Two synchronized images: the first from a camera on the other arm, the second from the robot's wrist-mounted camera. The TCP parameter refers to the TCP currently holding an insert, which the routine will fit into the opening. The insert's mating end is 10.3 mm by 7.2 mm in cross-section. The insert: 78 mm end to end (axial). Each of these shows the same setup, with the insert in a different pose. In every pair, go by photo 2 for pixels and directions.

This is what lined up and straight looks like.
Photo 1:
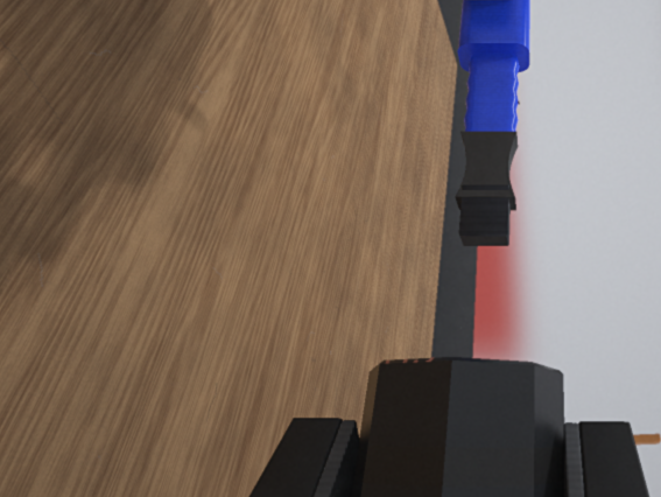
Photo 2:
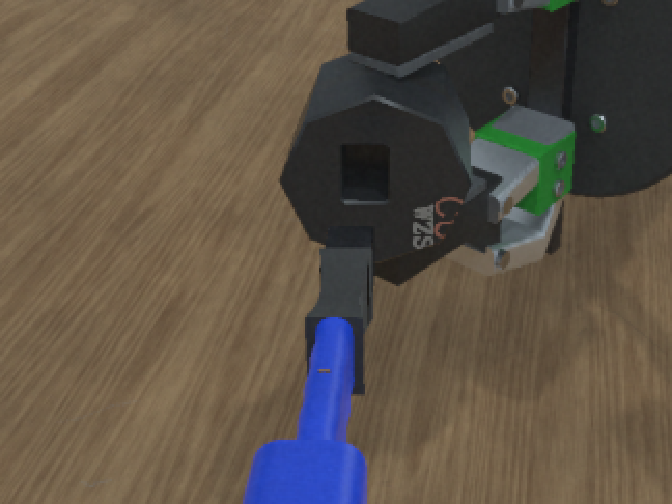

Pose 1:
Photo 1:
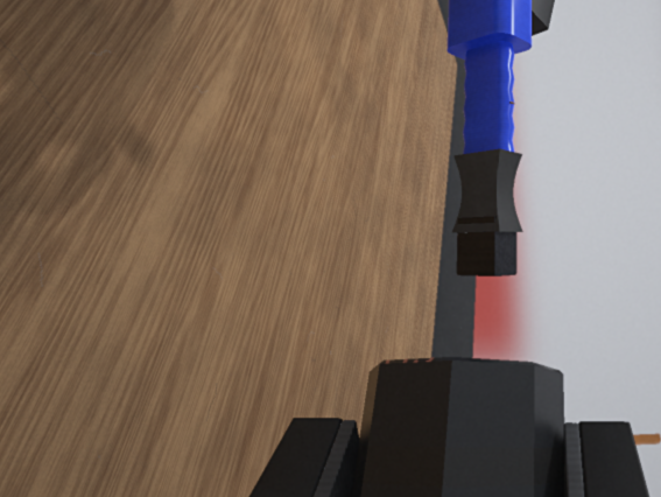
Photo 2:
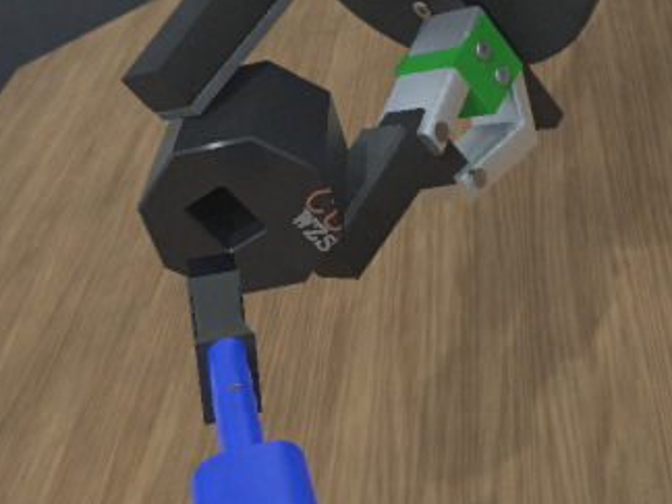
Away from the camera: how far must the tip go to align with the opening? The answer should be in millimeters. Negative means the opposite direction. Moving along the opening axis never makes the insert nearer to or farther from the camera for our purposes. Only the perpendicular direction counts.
1.6
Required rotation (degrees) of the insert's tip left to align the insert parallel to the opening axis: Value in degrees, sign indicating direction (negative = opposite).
-12
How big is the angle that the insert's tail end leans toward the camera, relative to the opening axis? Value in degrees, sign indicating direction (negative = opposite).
13
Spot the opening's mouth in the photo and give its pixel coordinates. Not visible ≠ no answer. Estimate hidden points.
(225, 220)
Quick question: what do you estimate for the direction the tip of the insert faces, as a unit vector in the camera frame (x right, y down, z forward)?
[-0.32, -0.31, 0.89]

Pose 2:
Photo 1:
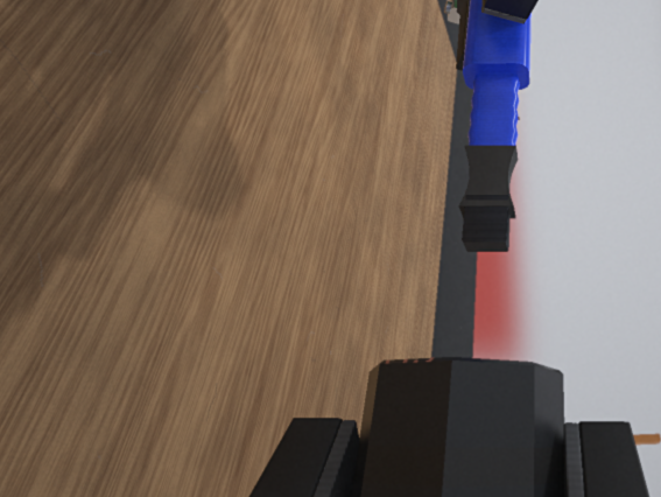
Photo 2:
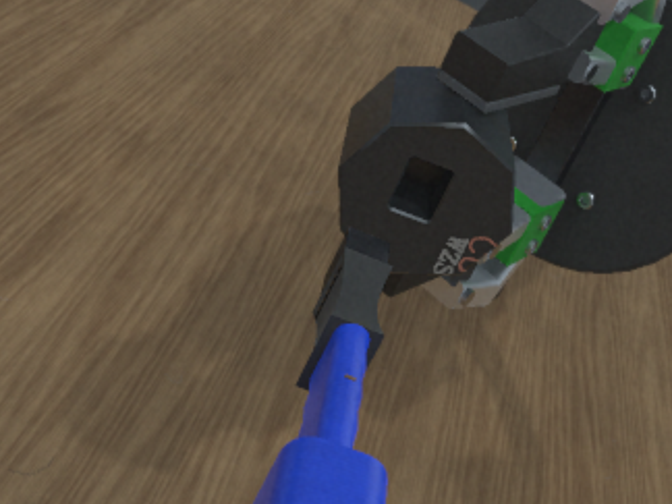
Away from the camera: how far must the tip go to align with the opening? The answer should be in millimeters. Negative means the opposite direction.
2.4
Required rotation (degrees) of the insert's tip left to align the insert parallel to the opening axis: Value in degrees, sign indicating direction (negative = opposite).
1
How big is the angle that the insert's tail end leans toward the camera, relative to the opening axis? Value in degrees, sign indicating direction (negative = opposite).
1
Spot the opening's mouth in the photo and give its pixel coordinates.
(421, 190)
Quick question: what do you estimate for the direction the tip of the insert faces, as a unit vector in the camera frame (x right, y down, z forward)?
[0.01, -0.37, 0.93]
